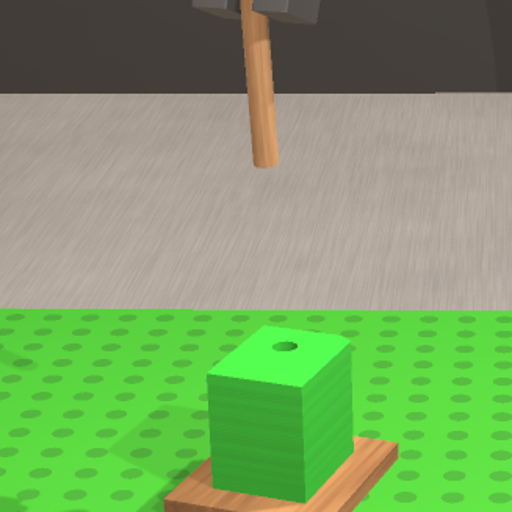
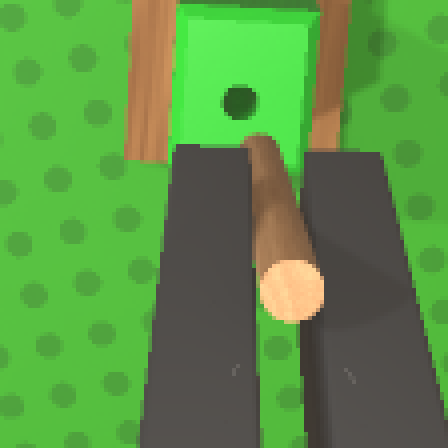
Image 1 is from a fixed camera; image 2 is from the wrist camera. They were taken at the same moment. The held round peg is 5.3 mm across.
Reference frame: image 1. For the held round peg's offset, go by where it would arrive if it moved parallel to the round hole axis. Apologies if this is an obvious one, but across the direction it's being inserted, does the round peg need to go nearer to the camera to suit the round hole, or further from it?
further
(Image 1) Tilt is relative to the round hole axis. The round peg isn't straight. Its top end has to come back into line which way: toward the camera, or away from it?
away
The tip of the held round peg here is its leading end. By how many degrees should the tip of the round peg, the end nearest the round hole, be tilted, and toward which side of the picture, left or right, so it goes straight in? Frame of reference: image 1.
2° to the left
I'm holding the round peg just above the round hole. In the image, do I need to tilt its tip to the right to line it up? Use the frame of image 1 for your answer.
No
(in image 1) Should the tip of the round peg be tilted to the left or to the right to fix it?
The tip should be tilted to the left.
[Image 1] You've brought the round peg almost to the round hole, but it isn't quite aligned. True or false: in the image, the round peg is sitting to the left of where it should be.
True
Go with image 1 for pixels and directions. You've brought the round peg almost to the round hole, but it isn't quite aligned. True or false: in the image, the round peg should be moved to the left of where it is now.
False
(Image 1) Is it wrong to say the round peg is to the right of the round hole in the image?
Yes
